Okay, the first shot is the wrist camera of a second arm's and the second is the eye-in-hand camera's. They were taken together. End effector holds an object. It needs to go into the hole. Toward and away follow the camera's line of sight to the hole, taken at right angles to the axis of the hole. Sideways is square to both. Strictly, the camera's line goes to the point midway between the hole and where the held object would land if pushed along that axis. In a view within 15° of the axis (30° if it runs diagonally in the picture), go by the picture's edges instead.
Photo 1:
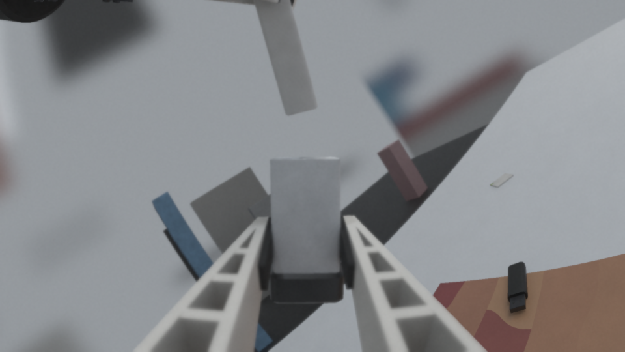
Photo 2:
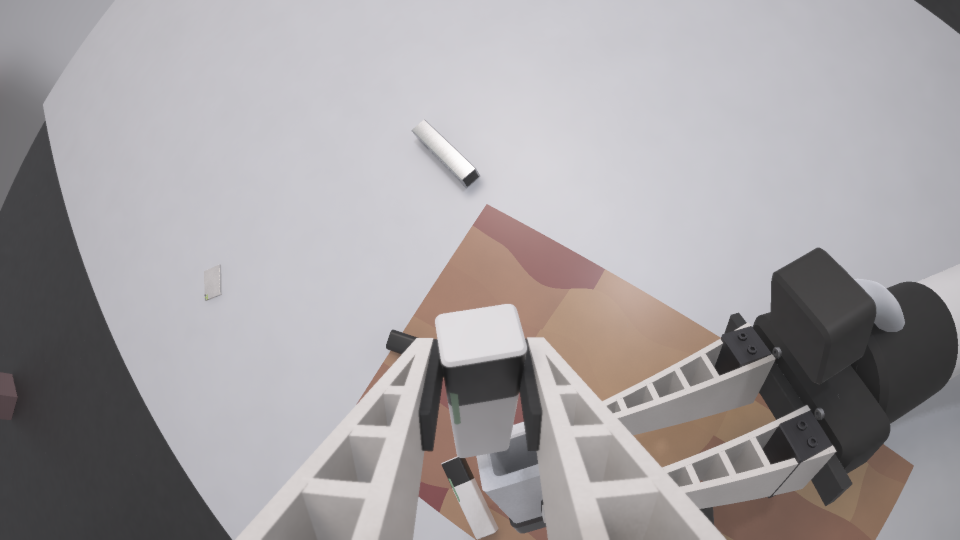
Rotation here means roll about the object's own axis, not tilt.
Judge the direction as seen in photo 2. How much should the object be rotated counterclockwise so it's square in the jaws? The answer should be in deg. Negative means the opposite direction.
-10.3

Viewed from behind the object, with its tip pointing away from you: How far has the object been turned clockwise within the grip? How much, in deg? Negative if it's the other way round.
-10.3

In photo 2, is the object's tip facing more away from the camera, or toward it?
Away
